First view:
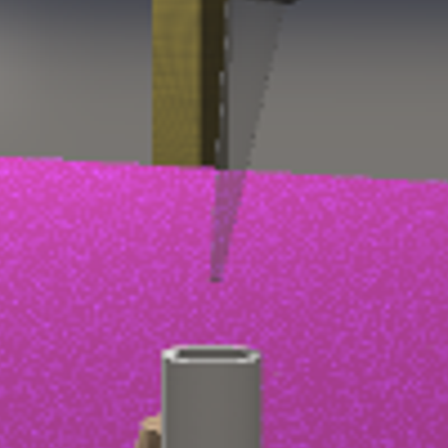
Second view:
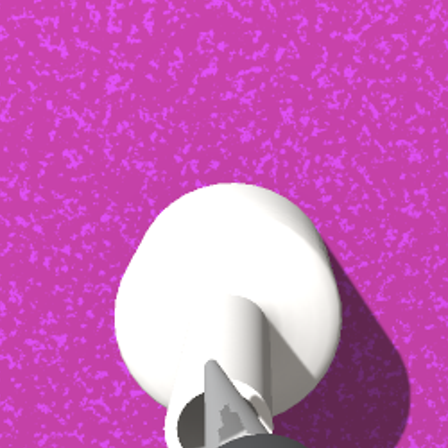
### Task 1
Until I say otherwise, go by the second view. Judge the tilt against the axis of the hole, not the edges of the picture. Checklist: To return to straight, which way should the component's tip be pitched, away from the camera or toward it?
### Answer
The tip should be pitched 4° toward the camera.
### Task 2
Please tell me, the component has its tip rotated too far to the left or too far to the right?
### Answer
Too far to the left.
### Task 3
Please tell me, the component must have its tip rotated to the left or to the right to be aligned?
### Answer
To the right.
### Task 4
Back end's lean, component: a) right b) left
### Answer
a
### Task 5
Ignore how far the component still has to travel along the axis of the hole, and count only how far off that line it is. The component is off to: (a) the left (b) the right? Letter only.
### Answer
a
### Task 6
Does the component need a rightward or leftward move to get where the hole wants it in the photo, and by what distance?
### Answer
Rightward, 2 mm
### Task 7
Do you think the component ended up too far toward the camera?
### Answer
Yes
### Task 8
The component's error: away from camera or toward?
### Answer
Toward the camera.
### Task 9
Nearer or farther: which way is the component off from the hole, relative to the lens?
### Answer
Nearer
